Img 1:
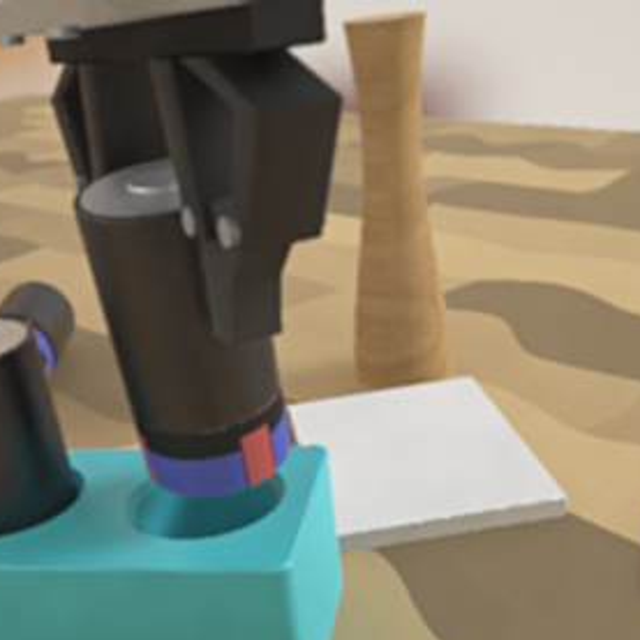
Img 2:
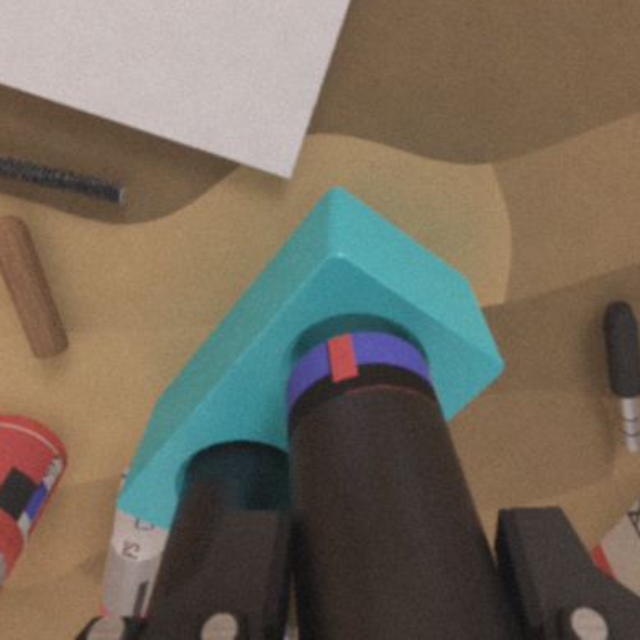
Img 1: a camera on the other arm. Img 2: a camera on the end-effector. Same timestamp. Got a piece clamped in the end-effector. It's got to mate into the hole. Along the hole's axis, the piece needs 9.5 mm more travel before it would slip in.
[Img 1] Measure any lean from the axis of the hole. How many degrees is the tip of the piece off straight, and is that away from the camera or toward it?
7°, away from the camera

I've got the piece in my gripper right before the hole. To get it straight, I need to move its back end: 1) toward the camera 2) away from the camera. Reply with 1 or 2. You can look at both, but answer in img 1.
2

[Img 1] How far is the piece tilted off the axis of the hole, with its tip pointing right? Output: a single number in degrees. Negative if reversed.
2

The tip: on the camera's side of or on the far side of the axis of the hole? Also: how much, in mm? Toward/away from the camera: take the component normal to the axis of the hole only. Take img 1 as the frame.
Far side, 1 mm

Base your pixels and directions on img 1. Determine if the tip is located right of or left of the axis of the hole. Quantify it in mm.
Right, 5 mm

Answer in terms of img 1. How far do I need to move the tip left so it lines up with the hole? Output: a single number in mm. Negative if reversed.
5
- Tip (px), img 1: [218, 453]
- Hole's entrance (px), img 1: [205, 496]
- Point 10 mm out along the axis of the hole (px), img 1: [198, 458]
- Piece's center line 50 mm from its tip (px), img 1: [171, 241]
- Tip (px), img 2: [357, 386]
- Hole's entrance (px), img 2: [354, 375]
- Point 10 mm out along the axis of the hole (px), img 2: [356, 404]
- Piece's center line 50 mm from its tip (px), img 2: [404, 624]
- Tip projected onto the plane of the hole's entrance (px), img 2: [356, 360]
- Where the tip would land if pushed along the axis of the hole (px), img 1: [225, 490]
